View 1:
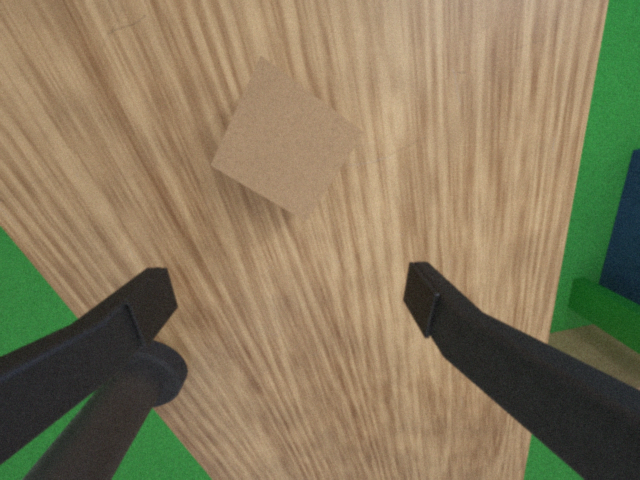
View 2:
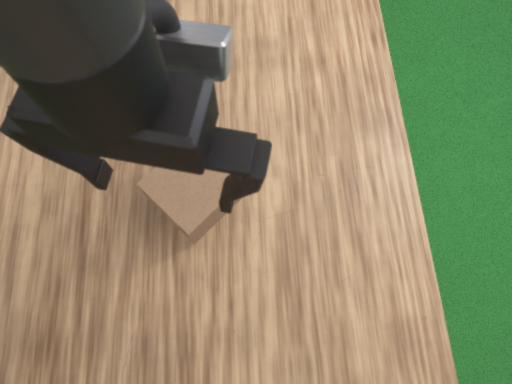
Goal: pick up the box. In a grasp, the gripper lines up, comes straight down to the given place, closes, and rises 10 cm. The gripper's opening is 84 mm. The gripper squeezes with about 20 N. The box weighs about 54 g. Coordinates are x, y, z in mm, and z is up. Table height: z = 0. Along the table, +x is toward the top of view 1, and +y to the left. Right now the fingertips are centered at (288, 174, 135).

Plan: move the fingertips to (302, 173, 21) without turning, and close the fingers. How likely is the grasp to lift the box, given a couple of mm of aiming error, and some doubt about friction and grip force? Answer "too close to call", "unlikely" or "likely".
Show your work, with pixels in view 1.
Open fingertips: (246, 186) and (355, 185)
Their height above the table: 21 mm
Way in: a finger hits the box at (238, 181).
Answer: unlikely

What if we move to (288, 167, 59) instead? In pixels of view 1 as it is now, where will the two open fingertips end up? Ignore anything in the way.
(244, 219) and (373, 217)

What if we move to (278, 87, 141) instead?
(414, 311) and (631, 304)

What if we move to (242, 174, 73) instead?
(237, 291) and (362, 287)

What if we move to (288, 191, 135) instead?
(124, 288) and (360, 282)

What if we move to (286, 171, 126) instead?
(194, 277) and (403, 272)

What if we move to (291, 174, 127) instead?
(181, 267) and (399, 262)

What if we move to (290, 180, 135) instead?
(155, 281) and (391, 276)
